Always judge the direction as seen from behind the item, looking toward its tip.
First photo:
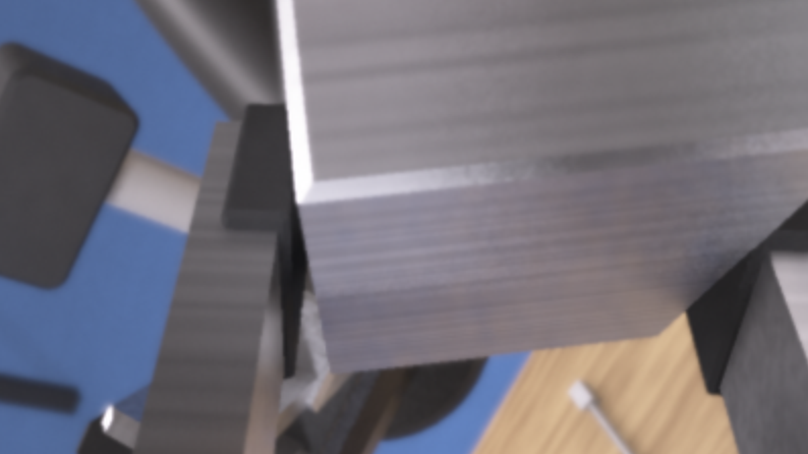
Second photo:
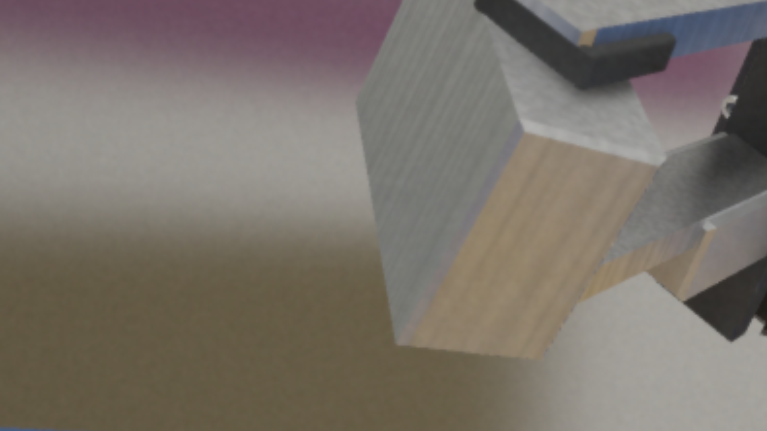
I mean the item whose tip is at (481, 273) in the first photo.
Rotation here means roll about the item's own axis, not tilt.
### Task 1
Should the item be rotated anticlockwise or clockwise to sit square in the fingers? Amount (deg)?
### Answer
9 degrees clockwise
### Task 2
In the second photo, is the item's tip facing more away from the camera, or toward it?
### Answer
Toward
